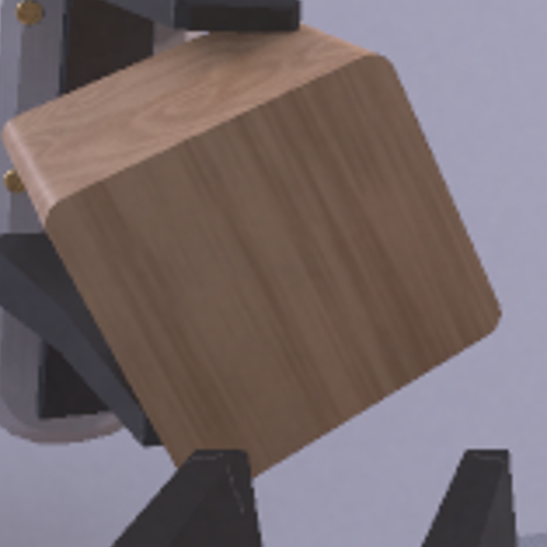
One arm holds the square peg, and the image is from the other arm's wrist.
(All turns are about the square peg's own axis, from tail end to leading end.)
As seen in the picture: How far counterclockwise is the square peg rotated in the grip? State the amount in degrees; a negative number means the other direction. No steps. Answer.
28
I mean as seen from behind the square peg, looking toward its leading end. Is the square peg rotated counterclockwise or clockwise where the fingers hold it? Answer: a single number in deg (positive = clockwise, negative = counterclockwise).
28
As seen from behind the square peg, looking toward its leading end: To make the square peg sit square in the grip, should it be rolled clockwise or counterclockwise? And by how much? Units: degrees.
counterclockwise, 28°
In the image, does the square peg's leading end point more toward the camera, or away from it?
toward
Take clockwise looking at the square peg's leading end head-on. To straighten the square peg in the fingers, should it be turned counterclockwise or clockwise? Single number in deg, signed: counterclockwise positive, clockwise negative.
-28
